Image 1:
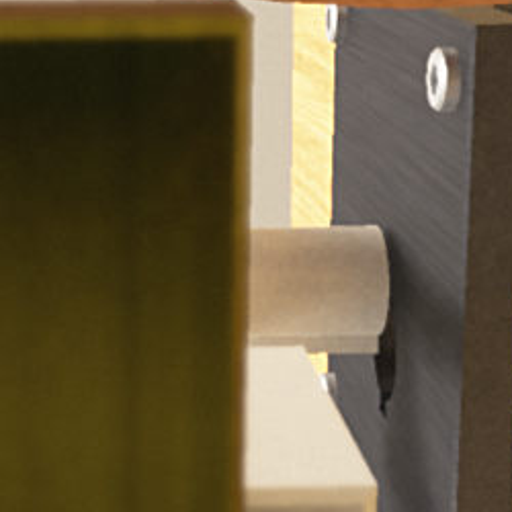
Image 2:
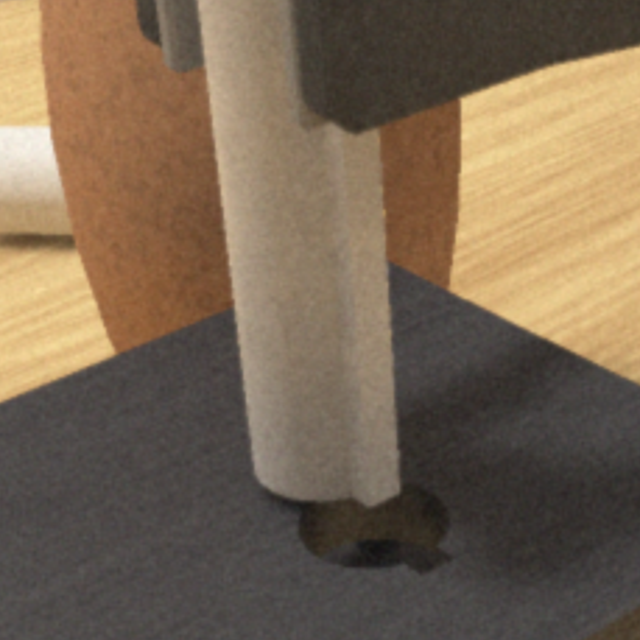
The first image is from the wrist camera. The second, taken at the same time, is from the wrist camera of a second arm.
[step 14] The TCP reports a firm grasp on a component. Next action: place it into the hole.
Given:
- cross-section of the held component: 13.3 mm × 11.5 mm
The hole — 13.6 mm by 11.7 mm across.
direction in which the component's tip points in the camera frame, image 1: [1.00, -0.01, 0.02]
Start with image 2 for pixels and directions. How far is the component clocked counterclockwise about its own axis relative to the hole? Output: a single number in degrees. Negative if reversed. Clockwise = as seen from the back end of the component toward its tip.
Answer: -1
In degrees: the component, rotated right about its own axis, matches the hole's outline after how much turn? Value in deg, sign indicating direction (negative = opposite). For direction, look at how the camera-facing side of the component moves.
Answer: 1
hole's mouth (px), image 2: [373, 522]
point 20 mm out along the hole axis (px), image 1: [198, 349]
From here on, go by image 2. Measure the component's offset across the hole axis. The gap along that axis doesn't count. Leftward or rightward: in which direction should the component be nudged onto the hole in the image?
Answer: Rightward
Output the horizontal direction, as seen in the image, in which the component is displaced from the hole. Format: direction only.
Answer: left
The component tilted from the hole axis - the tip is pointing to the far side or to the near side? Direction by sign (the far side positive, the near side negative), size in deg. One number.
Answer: 0
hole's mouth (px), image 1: [384, 346]
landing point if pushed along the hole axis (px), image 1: [389, 279]
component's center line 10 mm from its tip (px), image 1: [282, 281]
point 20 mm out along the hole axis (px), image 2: [356, 287]
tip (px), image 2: [326, 460]
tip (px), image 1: [377, 279]
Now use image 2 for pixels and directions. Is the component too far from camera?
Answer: Yes
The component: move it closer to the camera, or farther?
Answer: Closer
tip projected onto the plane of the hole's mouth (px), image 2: [327, 474]
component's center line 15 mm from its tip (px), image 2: [310, 290]
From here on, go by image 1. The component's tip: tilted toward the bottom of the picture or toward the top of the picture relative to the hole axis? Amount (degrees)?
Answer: 0 deg
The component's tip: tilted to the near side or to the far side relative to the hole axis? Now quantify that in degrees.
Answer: 0 deg
